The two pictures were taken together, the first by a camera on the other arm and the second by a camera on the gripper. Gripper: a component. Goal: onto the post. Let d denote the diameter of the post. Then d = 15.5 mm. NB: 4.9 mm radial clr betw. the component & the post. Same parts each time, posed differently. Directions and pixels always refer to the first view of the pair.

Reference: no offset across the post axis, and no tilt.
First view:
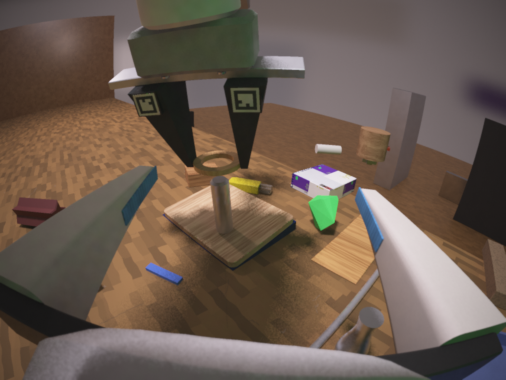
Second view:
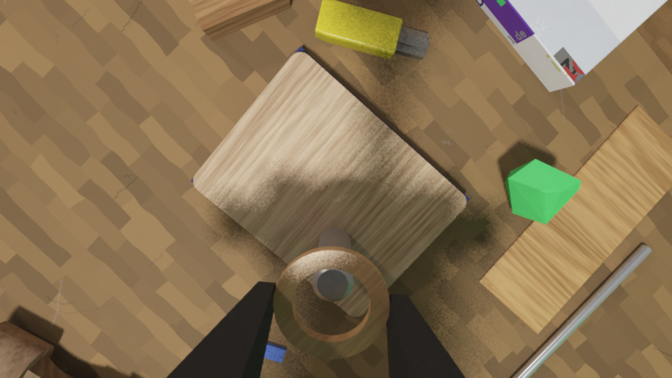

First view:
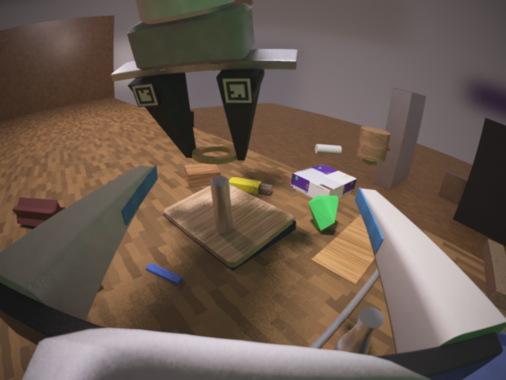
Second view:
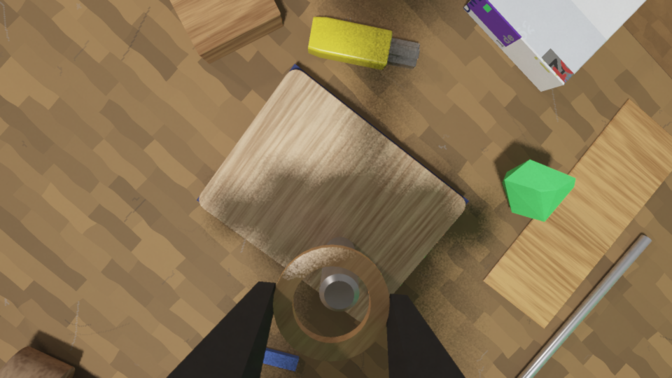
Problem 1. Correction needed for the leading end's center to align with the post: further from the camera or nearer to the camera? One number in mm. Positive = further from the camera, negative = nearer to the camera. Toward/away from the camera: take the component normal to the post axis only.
-7

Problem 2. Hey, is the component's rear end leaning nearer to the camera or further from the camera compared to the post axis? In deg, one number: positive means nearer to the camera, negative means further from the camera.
-5
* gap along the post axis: 18 mm

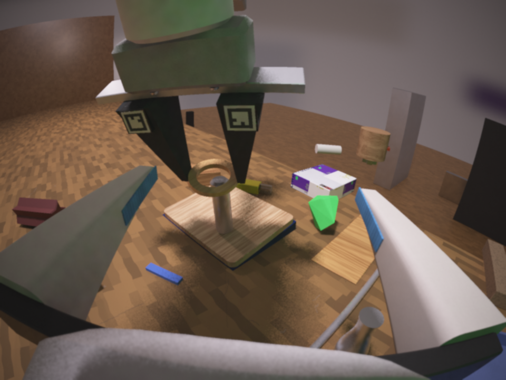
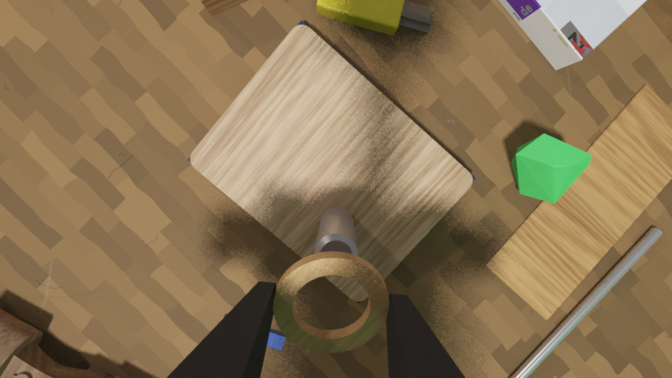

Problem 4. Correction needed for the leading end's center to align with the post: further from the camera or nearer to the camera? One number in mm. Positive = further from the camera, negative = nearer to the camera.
12

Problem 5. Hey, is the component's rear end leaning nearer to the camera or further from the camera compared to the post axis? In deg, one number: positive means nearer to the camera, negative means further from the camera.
14
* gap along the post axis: 7 mm

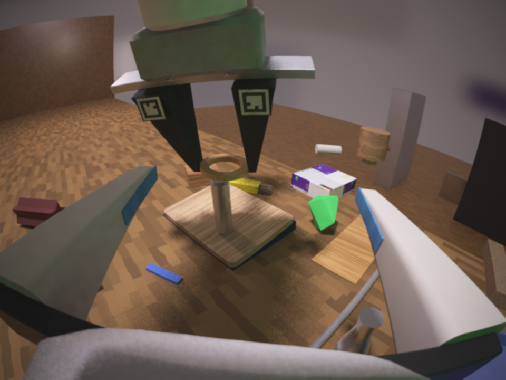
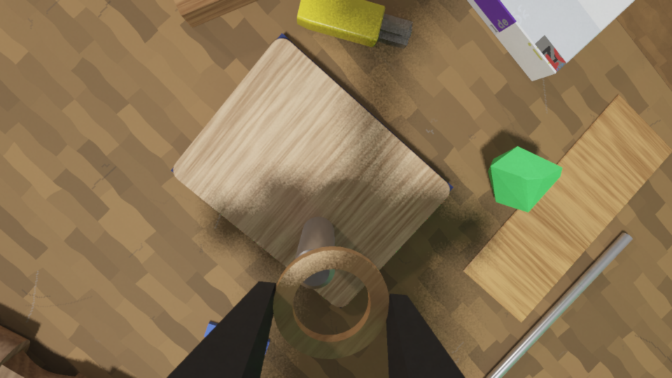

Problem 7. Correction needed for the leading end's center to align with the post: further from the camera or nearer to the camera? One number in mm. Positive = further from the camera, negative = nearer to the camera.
7

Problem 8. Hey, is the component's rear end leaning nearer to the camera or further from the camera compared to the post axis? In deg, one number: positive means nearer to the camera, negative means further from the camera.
1
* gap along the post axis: 12 mm

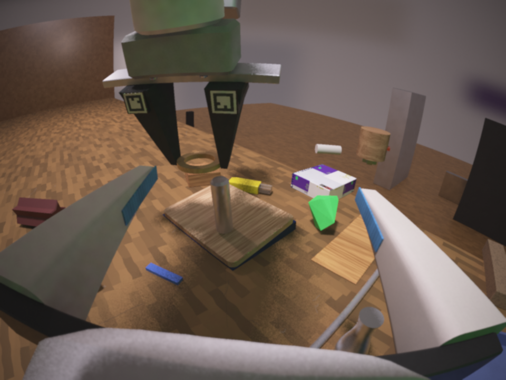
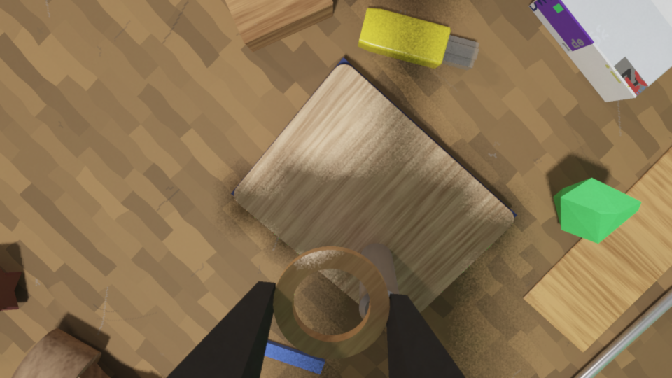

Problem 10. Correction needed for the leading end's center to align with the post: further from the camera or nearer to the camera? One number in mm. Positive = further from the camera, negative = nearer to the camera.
-13

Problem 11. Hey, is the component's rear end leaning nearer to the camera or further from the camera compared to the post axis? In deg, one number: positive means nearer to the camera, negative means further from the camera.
-1
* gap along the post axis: 10 mm
